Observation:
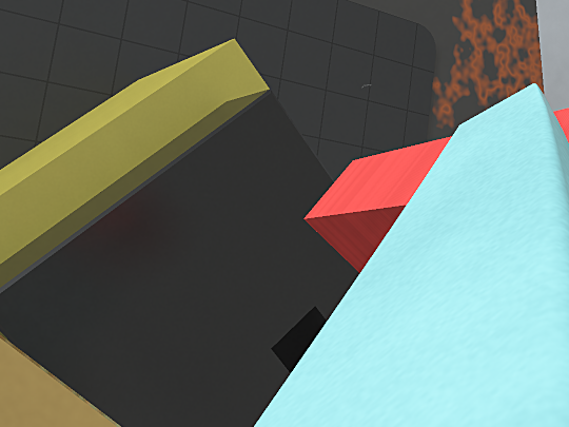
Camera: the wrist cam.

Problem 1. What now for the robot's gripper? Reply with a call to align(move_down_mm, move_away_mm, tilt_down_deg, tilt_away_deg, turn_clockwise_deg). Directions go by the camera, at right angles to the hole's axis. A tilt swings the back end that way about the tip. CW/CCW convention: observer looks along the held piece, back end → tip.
align(30.2, 32.8, 3, 3, 9)
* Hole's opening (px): (316, 356)
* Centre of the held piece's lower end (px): (366, 226)
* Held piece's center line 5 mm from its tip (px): (378, 224)
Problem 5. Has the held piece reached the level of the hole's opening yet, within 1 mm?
No
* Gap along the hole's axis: 69.7 mm
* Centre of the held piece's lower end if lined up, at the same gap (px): (473, 397)
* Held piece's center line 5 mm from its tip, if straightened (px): (379, 226)
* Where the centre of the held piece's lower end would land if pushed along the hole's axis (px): (226, 225)
